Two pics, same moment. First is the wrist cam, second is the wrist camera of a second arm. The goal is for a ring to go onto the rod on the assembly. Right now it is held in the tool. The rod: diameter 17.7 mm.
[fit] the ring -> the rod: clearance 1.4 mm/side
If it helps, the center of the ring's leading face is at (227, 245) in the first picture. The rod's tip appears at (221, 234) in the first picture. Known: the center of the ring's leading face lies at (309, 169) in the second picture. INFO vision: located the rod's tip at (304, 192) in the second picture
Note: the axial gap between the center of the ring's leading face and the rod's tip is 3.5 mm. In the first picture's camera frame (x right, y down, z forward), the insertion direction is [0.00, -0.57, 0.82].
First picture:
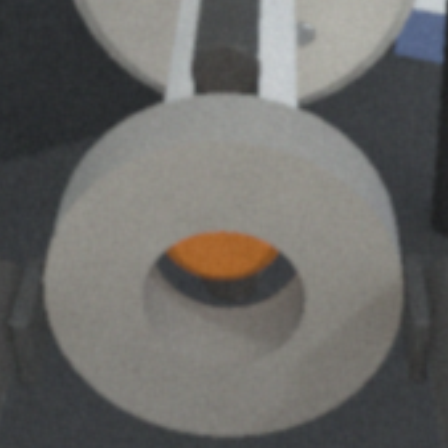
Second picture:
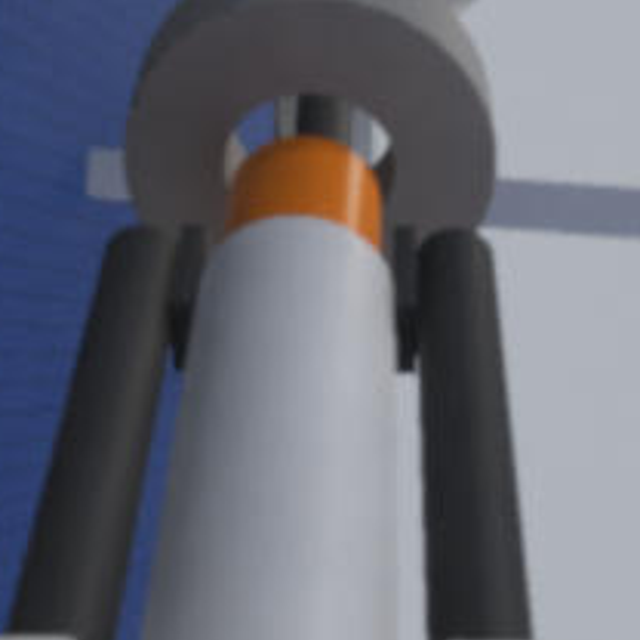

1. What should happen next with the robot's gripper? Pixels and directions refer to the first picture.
It's lined up and straight, so guide it straight on.
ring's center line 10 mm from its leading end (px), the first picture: (224, 288)
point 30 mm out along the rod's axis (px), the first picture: (211, 371)
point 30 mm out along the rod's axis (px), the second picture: (314, 73)
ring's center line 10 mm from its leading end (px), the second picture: (312, 128)
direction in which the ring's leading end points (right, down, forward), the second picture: [-0.02, 0.58, -0.81]
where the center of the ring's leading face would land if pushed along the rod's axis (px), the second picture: (308, 185)
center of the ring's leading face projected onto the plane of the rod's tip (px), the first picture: (228, 231)
